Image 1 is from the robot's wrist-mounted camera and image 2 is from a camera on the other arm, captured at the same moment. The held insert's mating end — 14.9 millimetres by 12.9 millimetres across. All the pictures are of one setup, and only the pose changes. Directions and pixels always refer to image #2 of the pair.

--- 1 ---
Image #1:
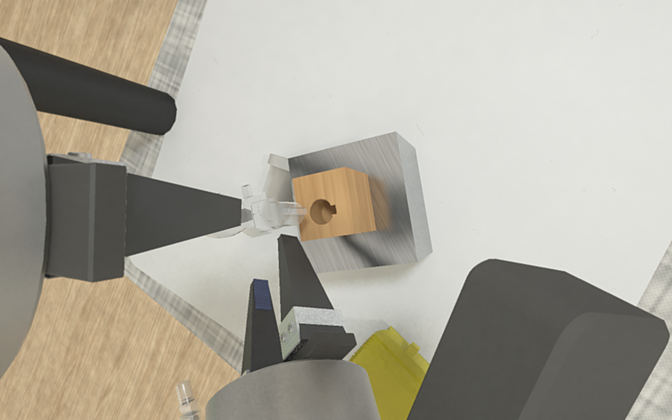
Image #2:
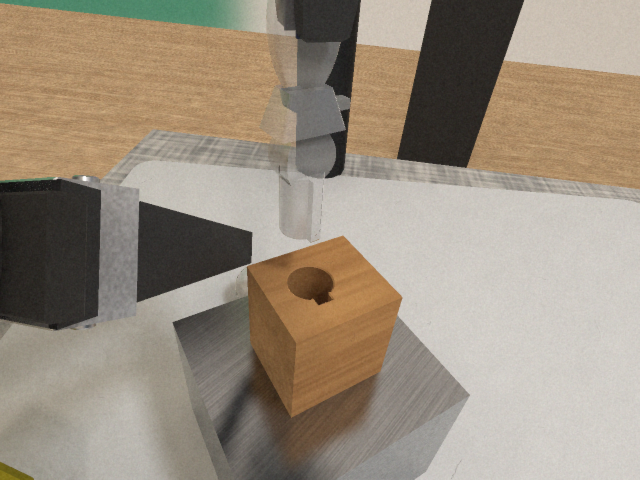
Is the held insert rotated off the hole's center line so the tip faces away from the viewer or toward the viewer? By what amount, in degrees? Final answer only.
toward, 2.5°
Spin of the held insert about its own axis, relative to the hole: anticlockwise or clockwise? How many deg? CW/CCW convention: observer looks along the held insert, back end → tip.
anticlockwise, 3.7°
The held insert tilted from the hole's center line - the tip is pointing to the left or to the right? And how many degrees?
right, 1.6°
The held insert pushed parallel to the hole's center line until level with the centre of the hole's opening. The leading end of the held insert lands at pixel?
(297, 264)
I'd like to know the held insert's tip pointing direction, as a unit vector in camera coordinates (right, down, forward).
[-0.05, 0.80, 0.60]
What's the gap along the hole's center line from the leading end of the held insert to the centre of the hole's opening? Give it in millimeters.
15 mm

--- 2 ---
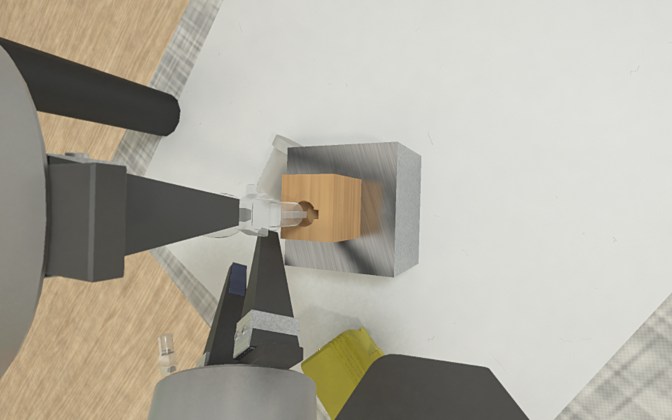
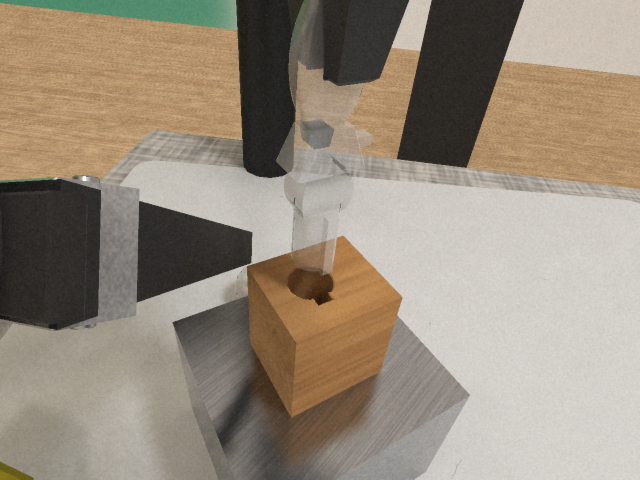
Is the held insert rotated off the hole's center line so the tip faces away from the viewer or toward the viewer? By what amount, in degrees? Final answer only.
0.0°
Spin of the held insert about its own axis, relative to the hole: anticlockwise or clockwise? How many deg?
0.0°
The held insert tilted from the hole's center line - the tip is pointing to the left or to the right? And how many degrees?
0.0°
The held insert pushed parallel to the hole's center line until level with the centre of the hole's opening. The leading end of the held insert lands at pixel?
(310, 281)
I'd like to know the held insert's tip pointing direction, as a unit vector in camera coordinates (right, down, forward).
[-0.08, 0.77, 0.63]
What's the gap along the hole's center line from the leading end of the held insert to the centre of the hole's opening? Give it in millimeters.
10 mm

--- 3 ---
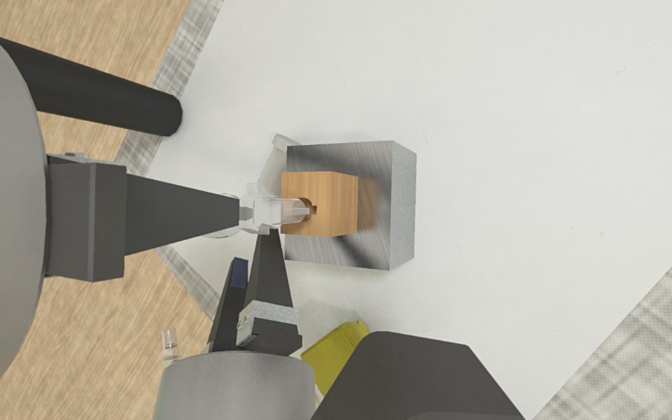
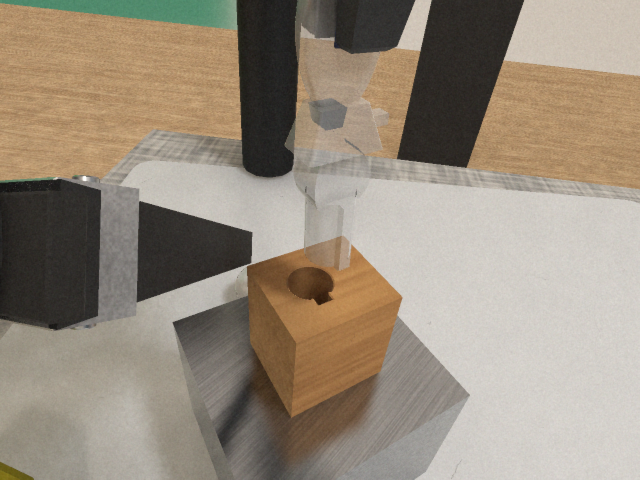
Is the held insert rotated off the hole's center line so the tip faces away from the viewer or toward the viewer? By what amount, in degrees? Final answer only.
toward, 0.4°
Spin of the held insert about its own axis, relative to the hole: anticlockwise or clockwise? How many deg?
0.0°
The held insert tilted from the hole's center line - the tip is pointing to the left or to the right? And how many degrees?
right, 2.4°
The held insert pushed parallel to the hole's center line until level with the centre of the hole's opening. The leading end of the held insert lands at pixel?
(321, 296)
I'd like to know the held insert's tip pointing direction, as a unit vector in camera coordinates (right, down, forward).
[-0.04, 0.78, 0.62]
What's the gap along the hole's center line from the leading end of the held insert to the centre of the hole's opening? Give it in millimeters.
18 mm

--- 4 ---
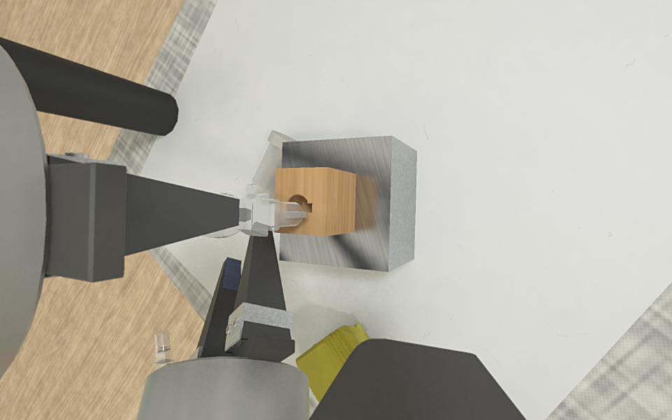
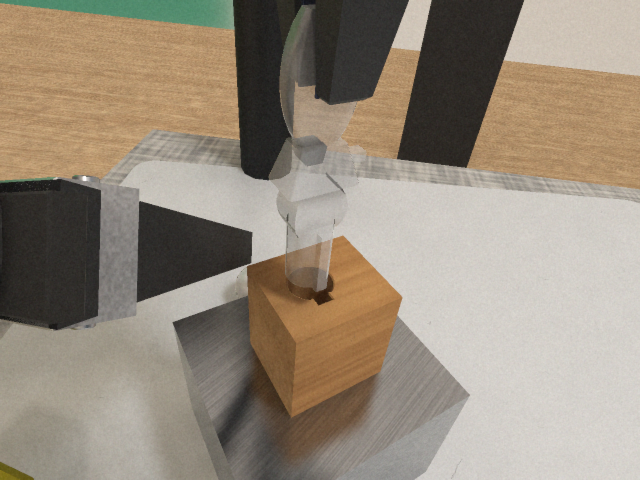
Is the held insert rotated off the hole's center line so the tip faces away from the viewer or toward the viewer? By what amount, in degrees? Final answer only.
0.0°
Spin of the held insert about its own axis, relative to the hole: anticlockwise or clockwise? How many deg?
0.0°
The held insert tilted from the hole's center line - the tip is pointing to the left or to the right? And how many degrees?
0.0°
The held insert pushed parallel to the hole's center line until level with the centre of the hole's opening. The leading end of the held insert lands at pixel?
(305, 291)
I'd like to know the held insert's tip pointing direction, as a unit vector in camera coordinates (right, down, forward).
[-0.08, 0.77, 0.63]
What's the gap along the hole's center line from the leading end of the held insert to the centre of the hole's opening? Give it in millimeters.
8 mm

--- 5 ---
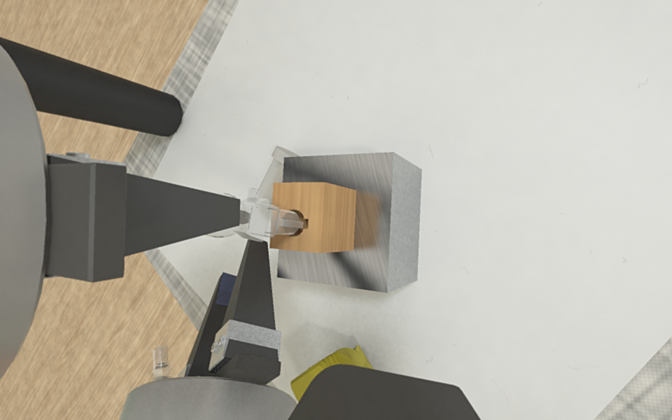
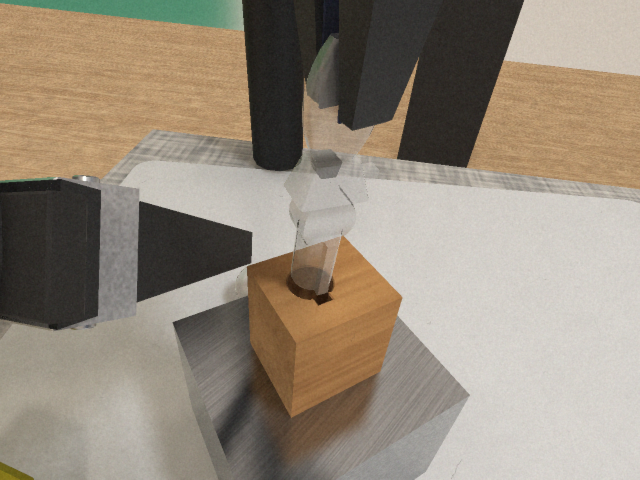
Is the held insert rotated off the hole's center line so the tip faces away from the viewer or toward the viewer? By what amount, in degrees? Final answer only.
away, 2.2°
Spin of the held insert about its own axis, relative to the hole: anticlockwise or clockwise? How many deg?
clockwise, 5.8°
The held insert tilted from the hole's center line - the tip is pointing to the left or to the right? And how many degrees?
left, 3.8°
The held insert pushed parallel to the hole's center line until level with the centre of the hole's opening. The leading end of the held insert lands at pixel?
(310, 281)
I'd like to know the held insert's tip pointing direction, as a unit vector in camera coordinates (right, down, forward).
[-0.14, 0.74, 0.66]
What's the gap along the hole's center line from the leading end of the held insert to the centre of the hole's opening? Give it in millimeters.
3 mm

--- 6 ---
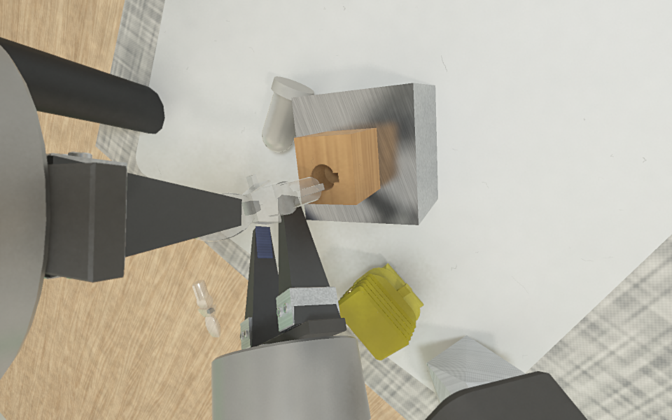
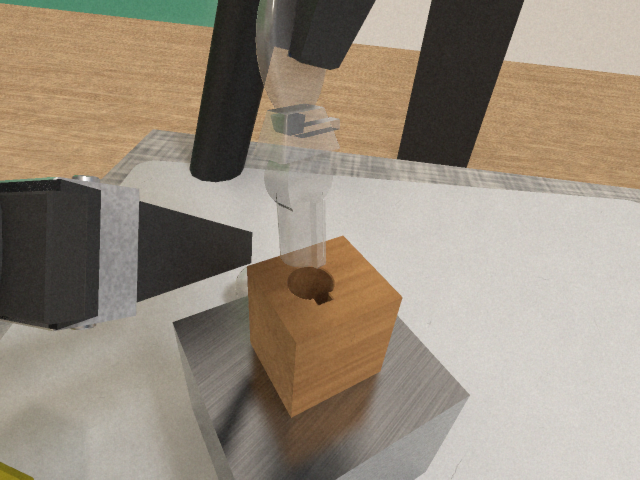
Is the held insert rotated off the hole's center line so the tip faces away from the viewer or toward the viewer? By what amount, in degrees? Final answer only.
toward, 10.6°
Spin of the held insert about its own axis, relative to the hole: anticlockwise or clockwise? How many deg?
anticlockwise, 11.8°
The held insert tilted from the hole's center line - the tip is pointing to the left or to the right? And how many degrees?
right, 5.6°
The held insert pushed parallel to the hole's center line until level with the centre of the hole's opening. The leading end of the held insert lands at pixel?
(300, 284)
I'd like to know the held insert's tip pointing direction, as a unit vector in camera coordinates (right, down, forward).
[0.02, 0.88, 0.48]
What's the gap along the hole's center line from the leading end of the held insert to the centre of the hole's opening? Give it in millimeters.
12 mm
